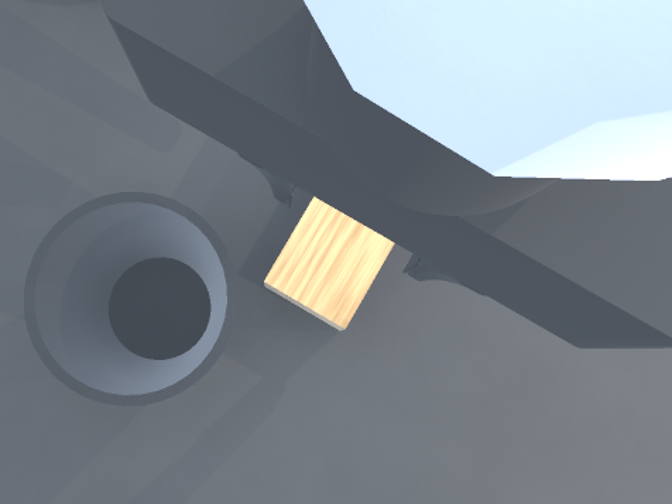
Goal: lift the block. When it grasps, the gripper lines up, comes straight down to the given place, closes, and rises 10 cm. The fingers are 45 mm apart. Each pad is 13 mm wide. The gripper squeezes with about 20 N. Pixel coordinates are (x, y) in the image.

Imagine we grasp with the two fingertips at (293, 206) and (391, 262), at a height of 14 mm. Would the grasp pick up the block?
Yes
